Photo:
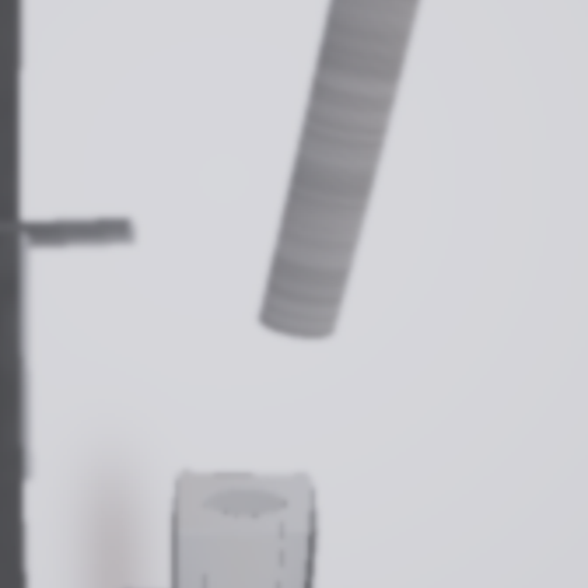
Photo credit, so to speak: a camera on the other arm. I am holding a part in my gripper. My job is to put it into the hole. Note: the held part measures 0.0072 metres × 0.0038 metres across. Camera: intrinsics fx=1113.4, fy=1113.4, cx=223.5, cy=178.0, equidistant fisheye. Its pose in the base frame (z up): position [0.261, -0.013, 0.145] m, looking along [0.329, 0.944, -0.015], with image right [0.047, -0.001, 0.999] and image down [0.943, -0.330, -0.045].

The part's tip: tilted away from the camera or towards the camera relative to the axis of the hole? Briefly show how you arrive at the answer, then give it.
If it were straight, the part would be seen about 63° from end-on
It's seen about 59° from end-on
Its rear end leans 63 - 59 = 4° towards the camera, so its tip points away from the camera
So: Away
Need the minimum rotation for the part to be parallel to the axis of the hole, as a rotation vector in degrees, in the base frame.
[0, -9, -5]
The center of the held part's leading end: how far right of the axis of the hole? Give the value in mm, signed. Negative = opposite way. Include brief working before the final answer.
Tip at (295, 329), hole at (244, 500)
Gap along the axis ≈ 19.4 mm
Pushed straight in, it lands at (286, 502)
Its miss has a component of 41.7 px right
Scale that way ≈ 10.09 px/mm
Offset = 41.7 / 10.09 = 4.1 mm
So: 4.1
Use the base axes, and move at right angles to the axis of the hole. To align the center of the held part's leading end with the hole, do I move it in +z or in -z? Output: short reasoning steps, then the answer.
Move right ≈ -4.1 mm, along [0.06, -0.06, 1.00]
Move away from the camera ≈ 0.0 mm, along [0.00, 1.00, 0.06]
z: -4.1 × 1.0 + 0.0 × 0.06 = -4.1 mm
So: -z
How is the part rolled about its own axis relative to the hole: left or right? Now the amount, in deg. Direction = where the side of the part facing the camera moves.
0°
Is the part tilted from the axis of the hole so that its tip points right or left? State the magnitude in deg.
Left, 10°
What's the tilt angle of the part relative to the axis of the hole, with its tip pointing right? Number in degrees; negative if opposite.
-10
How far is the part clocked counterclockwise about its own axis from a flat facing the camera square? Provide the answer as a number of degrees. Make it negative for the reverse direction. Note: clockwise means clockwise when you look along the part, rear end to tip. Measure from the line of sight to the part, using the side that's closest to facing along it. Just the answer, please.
9
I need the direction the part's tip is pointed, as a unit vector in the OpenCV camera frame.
[-0.18, 0.89, 0.41]
